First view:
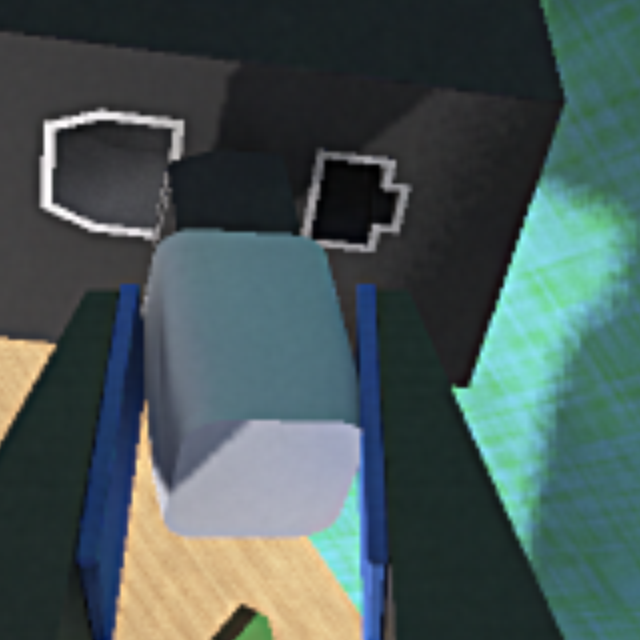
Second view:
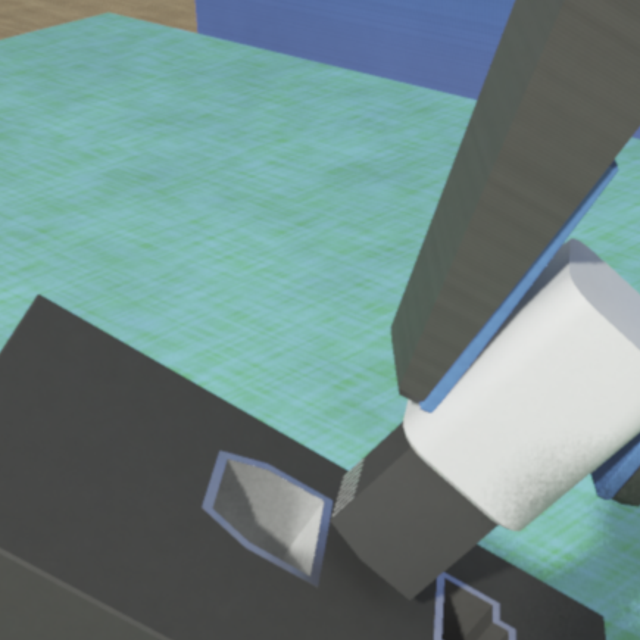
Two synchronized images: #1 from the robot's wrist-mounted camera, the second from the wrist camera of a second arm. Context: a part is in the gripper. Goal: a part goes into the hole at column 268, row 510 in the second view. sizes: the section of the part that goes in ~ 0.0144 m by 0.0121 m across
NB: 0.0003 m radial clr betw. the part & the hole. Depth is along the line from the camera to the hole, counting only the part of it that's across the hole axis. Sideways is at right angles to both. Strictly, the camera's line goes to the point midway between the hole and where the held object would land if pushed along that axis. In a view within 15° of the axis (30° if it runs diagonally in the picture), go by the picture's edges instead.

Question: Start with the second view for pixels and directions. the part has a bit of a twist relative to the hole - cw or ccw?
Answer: cw
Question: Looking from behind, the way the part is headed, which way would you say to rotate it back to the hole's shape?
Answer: Counterclockwise.
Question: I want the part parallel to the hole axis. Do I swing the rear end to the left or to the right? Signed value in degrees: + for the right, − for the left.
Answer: -10
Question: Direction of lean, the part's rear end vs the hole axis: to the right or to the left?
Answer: Right
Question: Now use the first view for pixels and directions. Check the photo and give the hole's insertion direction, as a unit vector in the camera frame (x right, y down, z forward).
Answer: [0.00, -0.64, 0.77]
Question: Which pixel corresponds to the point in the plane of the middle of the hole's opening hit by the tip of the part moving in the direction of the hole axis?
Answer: [216, 179]
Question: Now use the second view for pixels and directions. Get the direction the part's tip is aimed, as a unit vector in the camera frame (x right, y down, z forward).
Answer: [-0.65, 0.63, 0.43]
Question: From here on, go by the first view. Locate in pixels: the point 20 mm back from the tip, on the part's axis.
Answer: [237, 332]
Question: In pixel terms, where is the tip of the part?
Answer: [214, 200]
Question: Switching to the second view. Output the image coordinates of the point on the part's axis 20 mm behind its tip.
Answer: [500, 421]
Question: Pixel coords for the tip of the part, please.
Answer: [375, 533]
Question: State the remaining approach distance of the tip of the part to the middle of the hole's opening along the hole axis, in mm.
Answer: 3.7 mm
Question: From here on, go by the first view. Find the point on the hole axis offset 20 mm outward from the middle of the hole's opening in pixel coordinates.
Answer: [86, 299]
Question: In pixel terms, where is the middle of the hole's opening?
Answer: [110, 174]
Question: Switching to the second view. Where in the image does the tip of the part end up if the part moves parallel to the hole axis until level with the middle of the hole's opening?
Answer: [358, 555]
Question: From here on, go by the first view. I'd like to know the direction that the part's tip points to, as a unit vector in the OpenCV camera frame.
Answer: [-0.17, -0.65, 0.74]
